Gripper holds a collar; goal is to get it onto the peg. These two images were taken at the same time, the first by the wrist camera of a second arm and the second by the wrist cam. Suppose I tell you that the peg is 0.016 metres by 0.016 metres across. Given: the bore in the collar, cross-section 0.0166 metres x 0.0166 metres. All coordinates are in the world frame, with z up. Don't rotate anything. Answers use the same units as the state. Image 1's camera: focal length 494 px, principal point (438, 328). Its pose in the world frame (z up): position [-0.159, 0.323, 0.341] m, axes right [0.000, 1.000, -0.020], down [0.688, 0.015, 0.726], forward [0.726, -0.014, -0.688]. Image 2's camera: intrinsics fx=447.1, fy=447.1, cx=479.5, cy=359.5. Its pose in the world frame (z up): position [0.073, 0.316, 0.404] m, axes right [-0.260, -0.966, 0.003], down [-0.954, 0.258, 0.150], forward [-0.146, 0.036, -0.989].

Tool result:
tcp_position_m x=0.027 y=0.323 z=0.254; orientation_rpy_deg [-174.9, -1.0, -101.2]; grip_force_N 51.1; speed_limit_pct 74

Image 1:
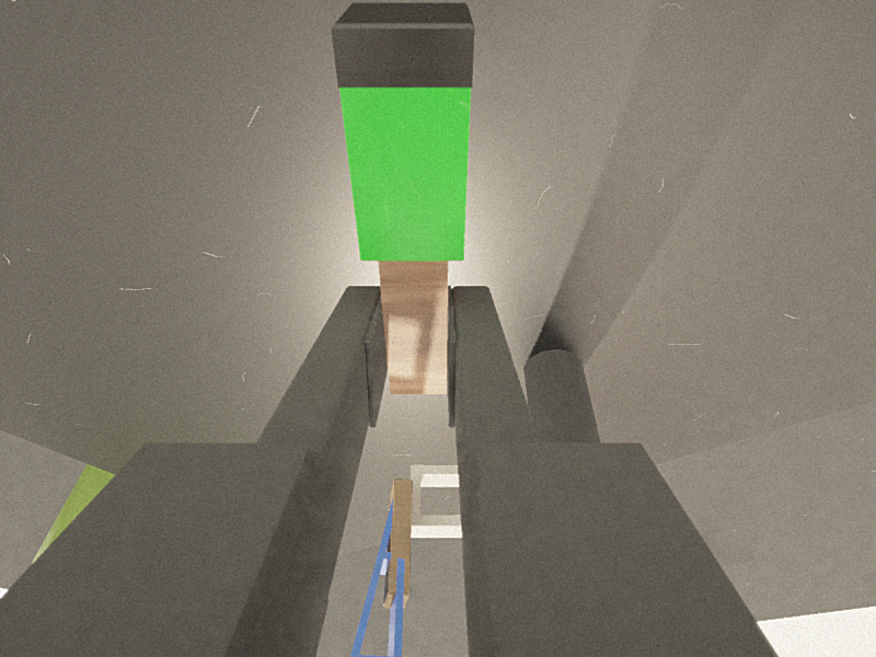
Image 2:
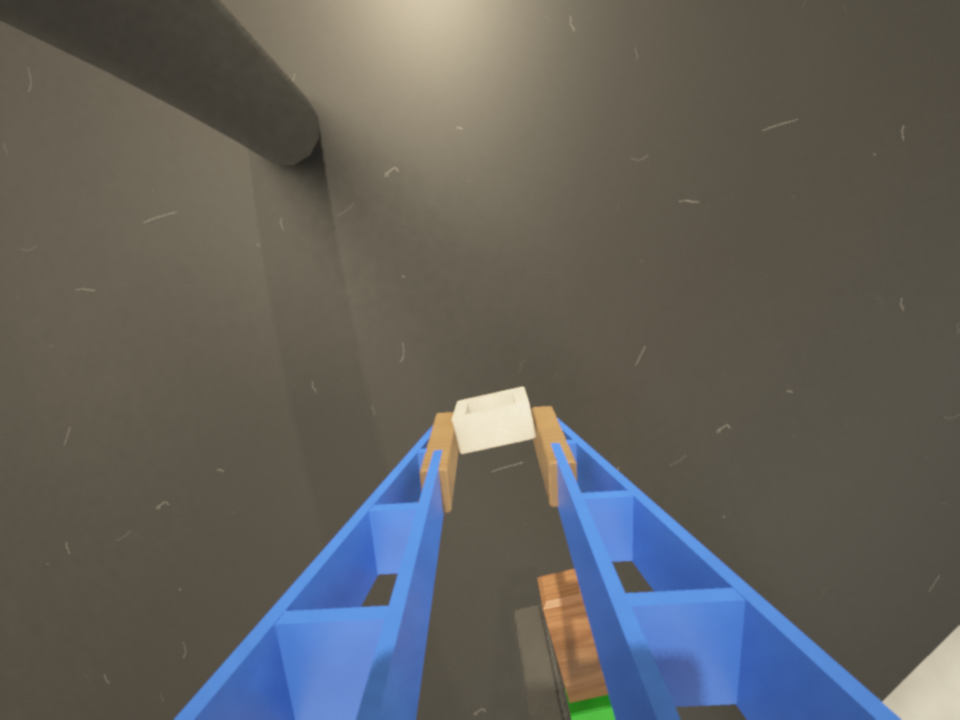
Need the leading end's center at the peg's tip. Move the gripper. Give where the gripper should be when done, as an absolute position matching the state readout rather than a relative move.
x=-0.038 y=0.316 z=0.248
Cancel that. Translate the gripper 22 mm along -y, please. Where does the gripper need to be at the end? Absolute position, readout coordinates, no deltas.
x=0.027 y=0.301 z=0.254
